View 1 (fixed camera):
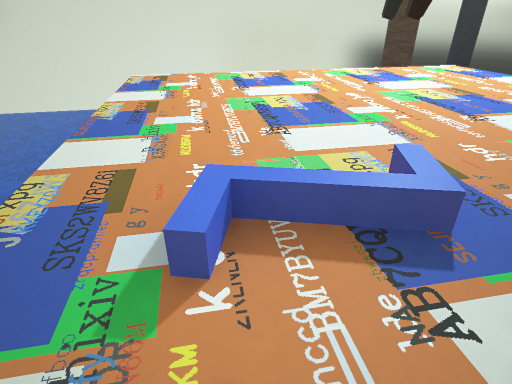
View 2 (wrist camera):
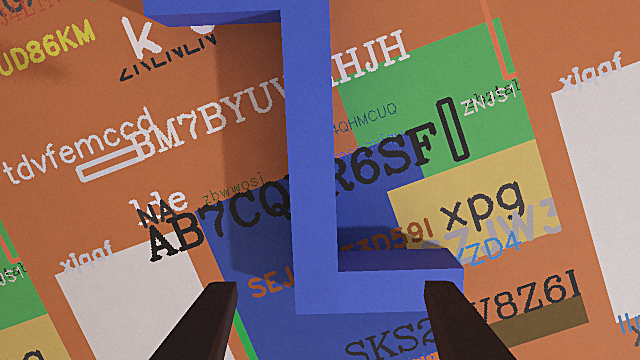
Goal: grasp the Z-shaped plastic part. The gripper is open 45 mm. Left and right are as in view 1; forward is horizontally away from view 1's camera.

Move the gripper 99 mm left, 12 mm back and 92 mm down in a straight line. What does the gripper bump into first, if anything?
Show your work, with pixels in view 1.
Path of the gripper's tip: (397, 18) to (200, 200)
Height above the table: 108 mm to 16 mm
After 119 mm, a finger hits the Z-shaped plastic part at (210, 207).
Answer: The Z-shaped plastic part
